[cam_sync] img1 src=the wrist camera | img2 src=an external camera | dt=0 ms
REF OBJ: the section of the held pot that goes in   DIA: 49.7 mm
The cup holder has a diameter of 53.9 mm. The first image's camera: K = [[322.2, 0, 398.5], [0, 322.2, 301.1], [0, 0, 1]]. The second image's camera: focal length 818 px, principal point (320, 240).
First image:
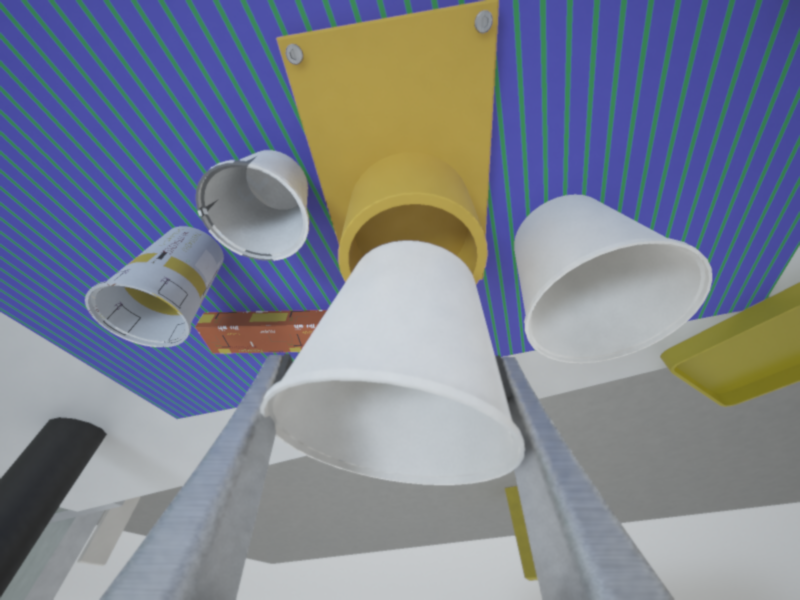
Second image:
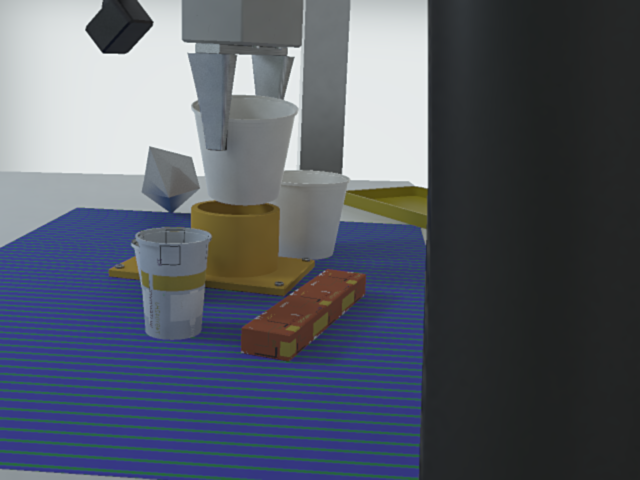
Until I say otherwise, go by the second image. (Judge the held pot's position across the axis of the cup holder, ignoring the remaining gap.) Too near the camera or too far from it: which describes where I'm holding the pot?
Too near the camera.

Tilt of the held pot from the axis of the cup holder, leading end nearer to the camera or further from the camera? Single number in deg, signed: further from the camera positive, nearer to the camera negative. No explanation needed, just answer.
10

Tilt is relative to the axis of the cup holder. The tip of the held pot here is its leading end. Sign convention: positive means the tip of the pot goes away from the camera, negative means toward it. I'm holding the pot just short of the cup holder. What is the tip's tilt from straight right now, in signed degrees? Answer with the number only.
10

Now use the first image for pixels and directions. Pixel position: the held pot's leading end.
(413, 291)

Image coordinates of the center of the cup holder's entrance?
(412, 264)

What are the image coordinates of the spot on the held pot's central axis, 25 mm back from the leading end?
(405, 340)

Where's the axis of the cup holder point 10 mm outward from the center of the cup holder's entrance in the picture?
(413, 278)

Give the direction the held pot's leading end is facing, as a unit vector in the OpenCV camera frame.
[0.14, -0.72, 0.68]

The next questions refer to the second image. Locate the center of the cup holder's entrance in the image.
(235, 207)

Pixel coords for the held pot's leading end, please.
(243, 192)

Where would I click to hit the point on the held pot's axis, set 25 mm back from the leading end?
(244, 158)

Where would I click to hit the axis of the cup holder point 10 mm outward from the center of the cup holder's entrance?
(236, 193)

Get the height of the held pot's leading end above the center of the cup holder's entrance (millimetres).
10.8

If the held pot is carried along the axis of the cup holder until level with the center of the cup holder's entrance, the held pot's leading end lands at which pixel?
(243, 208)

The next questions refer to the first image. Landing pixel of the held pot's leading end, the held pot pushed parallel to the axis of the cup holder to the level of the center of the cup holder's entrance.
(412, 274)

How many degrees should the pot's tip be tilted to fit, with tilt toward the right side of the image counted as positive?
-9°

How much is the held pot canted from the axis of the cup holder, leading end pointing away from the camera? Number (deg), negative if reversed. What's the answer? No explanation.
-3

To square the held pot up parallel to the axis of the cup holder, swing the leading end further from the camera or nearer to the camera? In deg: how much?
3° further
